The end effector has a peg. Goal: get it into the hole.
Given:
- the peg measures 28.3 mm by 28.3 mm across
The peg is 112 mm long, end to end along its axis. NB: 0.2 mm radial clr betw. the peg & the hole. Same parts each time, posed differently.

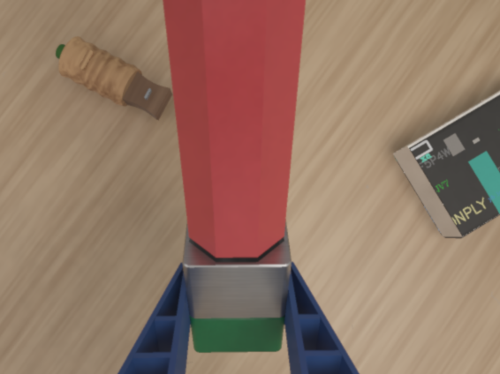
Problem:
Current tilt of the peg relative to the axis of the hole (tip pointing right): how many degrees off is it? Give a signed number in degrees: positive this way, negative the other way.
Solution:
0
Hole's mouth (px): (236, 227)
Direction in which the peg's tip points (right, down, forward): [0.00, 0.75, 0.67]

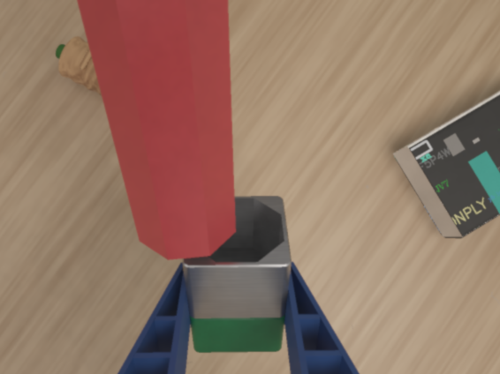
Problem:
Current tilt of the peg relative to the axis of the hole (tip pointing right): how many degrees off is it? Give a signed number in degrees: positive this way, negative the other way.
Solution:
1
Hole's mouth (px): (236, 227)
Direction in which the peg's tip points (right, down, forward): [0.01, 0.72, 0.69]

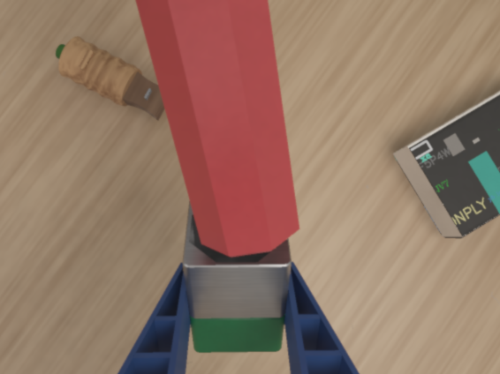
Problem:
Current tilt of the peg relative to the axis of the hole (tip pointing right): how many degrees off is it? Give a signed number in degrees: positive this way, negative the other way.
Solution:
11
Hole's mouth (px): (236, 227)
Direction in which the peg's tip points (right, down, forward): [0.18, 0.86, 0.48]

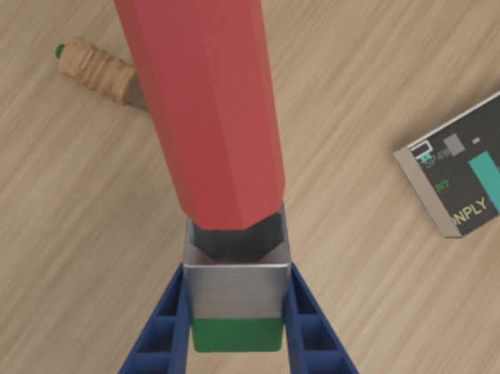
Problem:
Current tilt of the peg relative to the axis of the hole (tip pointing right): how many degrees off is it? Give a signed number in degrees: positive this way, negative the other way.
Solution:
10
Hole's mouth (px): (236, 227)
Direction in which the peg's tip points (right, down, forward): [0.17, 0.78, 0.60]

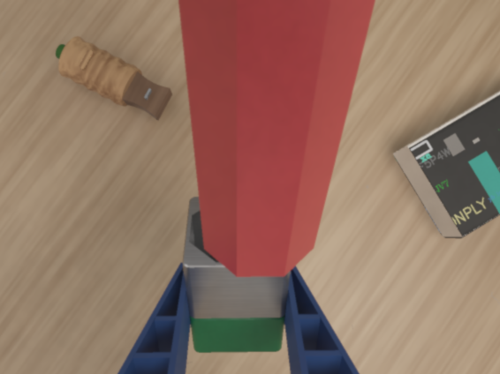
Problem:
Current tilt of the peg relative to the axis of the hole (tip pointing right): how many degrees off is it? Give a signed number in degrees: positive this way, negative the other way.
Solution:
-1
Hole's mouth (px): (236, 227)
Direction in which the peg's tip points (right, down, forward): [-0.01, 0.62, 0.79]

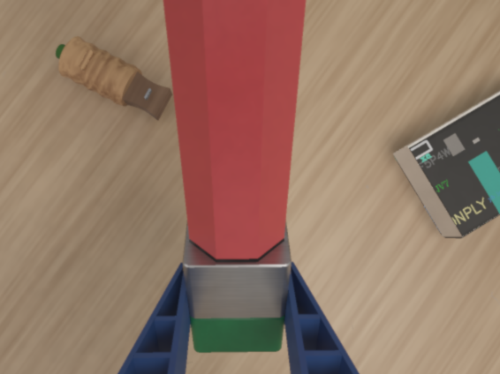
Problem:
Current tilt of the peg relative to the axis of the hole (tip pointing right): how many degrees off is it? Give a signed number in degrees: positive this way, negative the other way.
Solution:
0
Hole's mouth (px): (236, 227)
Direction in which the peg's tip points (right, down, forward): [0.00, 0.75, 0.67]

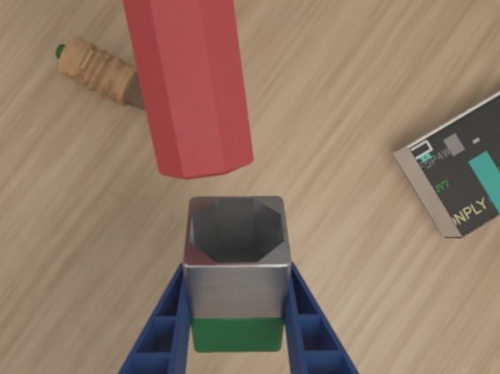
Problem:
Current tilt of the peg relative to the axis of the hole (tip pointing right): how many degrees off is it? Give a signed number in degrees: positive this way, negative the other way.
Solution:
7
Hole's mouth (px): (236, 227)
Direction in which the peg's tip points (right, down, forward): [0.13, 0.92, 0.36]

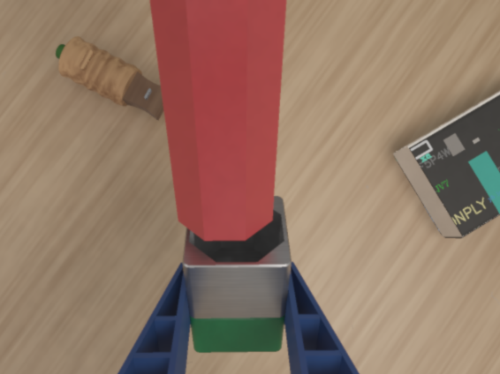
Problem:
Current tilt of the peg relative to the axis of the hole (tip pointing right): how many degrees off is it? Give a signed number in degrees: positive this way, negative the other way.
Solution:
0
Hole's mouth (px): (236, 227)
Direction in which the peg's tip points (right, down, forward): [0.00, 0.75, 0.67]
